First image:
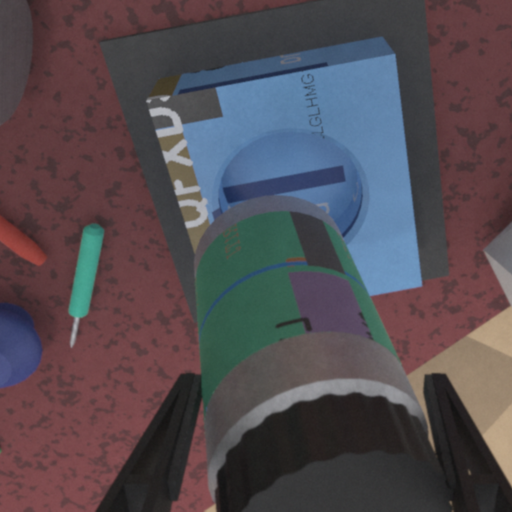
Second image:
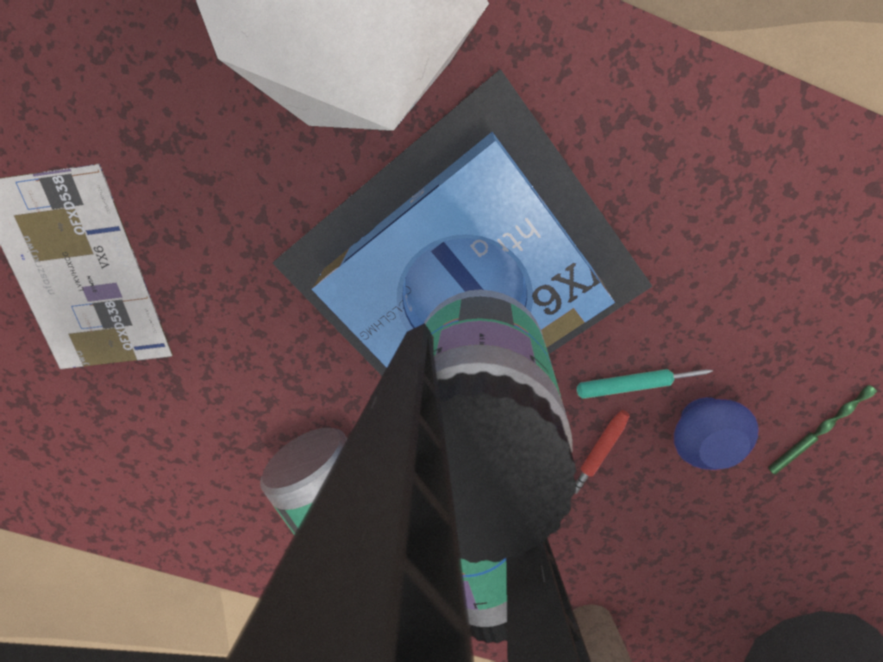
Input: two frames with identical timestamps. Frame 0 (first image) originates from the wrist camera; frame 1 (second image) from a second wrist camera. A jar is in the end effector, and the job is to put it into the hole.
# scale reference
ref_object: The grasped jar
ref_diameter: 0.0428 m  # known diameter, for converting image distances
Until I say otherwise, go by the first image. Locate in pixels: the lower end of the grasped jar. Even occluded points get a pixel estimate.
(269, 256)
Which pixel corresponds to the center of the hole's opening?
(291, 201)
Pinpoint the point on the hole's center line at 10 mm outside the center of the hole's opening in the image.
(292, 216)
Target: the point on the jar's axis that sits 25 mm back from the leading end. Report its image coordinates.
(284, 313)
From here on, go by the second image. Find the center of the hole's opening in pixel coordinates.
(464, 300)
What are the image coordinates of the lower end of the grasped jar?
(480, 349)
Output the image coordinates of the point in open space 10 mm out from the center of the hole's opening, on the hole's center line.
(464, 311)
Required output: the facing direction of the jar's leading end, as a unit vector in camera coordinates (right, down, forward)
[0.07, -0.31, 0.95]
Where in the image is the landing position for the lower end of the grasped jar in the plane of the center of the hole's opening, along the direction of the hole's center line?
(477, 313)
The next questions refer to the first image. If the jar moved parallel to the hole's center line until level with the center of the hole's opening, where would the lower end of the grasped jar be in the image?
(269, 207)
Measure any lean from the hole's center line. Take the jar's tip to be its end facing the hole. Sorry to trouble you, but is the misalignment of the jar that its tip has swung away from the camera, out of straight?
No
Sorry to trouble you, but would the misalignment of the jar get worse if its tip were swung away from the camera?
No
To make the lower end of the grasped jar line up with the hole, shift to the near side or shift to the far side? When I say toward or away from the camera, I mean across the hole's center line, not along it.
Near side
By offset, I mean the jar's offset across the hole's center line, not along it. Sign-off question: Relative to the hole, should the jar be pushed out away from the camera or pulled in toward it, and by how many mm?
In toward the camera, 2 mm
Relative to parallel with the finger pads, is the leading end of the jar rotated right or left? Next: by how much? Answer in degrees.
13° left
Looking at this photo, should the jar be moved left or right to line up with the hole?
It should be moved right.
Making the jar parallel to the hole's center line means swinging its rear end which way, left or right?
Left
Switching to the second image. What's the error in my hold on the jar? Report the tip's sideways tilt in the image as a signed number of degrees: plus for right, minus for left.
2°
